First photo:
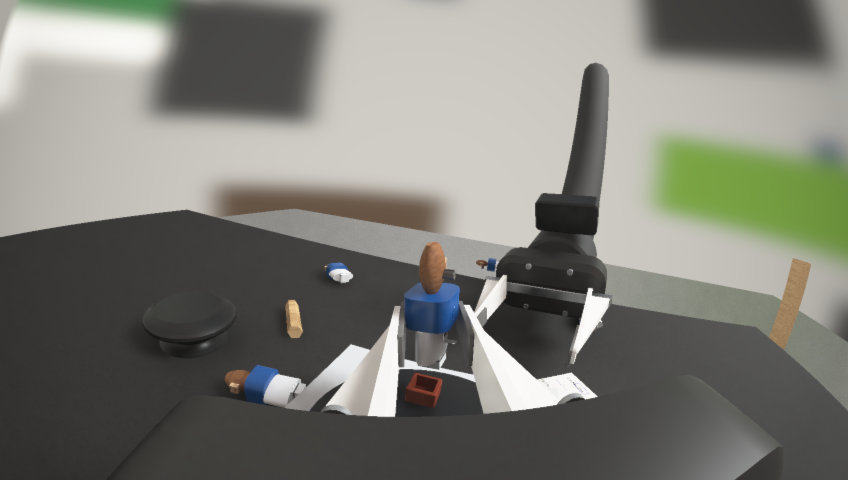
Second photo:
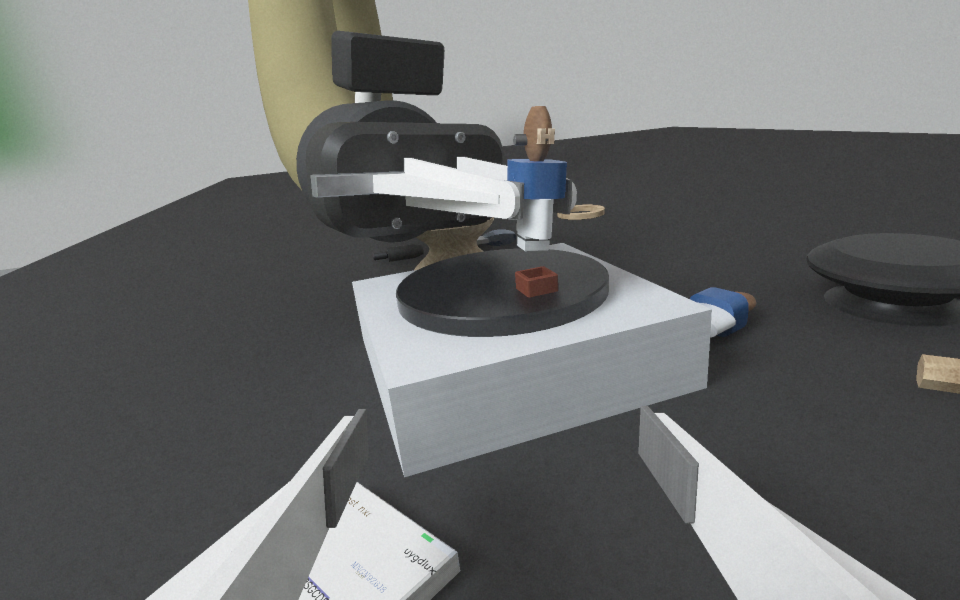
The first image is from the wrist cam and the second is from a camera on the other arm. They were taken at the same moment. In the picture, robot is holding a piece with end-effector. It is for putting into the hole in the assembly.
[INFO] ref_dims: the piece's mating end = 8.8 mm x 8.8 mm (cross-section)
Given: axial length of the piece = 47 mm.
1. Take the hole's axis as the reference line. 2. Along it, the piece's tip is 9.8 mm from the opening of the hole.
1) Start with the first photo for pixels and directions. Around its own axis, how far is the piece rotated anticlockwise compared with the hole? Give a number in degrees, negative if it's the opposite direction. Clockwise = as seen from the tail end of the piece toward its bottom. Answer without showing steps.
-4.6
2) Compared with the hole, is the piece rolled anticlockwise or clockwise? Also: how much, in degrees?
4.6 degrees clockwise
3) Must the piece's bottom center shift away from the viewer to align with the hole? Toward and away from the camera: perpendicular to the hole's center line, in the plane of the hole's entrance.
no
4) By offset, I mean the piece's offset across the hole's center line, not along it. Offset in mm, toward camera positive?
-1.3 mm
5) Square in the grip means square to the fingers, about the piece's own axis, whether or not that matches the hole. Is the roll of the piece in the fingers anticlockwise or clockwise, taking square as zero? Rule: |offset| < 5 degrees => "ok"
clockwise
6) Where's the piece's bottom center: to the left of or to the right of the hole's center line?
right
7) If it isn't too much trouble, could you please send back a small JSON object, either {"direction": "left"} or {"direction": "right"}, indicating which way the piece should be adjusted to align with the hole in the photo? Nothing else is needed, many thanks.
{"direction": "left"}
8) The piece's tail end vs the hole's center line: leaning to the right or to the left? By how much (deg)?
6.4 degrees left
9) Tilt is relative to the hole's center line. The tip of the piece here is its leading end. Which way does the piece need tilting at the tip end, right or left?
Left
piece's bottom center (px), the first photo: (431, 362)
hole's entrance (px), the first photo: (424, 383)
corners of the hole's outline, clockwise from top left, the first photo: (417, 374), (438, 379), (433, 392), (410, 387)
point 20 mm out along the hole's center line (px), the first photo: (430, 341)
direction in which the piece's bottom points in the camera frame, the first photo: [0.01, 0.99, 0.17]
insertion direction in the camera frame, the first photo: [-0.10, 0.98, 0.19]
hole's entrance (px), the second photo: (535, 272)
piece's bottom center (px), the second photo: (532, 248)
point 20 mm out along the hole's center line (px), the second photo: (532, 218)
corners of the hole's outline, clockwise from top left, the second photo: (519, 271), (542, 267), (552, 273), (529, 278)
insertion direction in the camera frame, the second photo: [0.09, 0.93, 0.35]
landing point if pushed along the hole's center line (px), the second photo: (534, 274)
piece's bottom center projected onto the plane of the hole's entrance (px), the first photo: (429, 382)
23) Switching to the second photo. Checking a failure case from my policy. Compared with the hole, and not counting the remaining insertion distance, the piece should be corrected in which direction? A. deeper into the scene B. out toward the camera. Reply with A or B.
A
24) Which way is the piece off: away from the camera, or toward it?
toward
